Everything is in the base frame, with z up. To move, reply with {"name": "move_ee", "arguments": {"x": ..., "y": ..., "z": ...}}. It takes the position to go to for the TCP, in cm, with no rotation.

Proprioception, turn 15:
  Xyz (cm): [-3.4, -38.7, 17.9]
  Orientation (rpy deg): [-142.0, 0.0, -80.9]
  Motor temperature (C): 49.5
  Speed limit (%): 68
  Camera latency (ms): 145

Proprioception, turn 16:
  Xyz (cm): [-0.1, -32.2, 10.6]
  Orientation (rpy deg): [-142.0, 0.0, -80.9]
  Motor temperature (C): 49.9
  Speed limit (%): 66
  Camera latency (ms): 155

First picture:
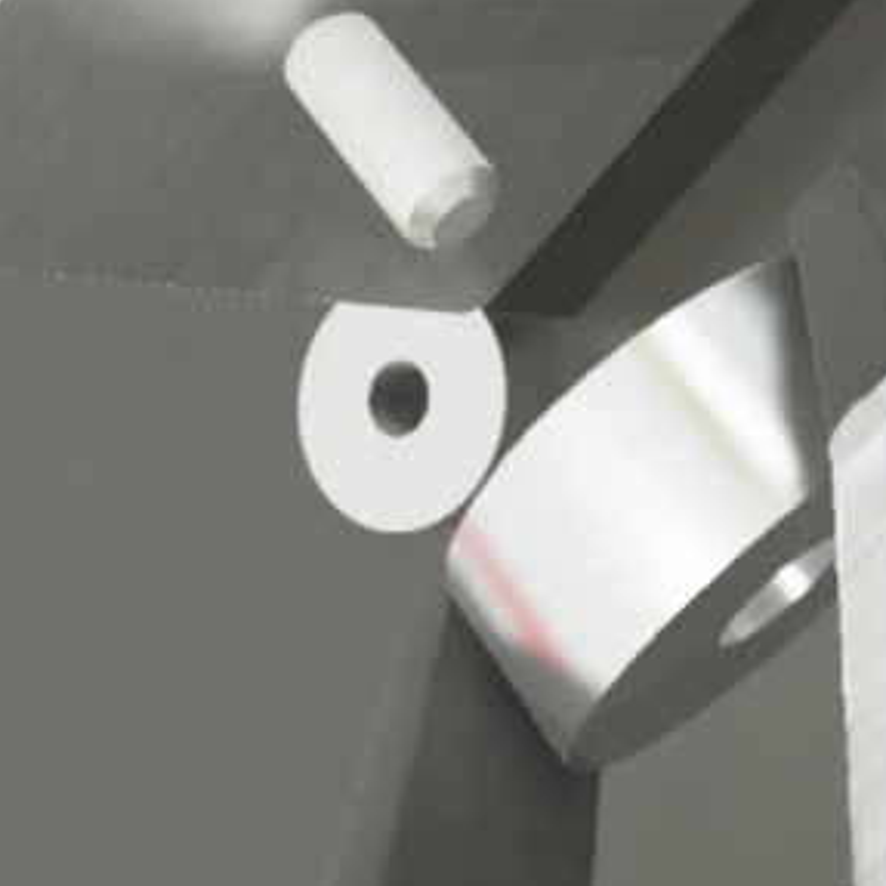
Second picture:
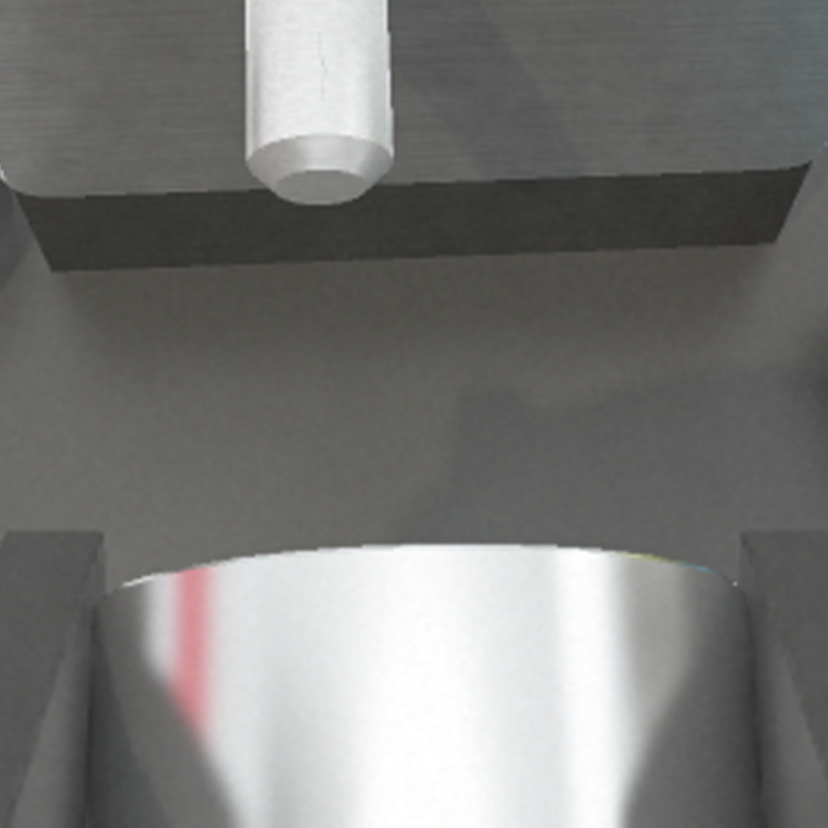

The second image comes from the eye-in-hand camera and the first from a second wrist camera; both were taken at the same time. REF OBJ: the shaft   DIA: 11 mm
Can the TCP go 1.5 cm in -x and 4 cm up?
{"name": "move_ee", "arguments": {"x": -1.6, "y": -32.2, "z": 14.6}}
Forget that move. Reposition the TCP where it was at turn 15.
{"name": "move_ee", "arguments": {"x": -3.4, "y": -38.7, "z": 17.9}}
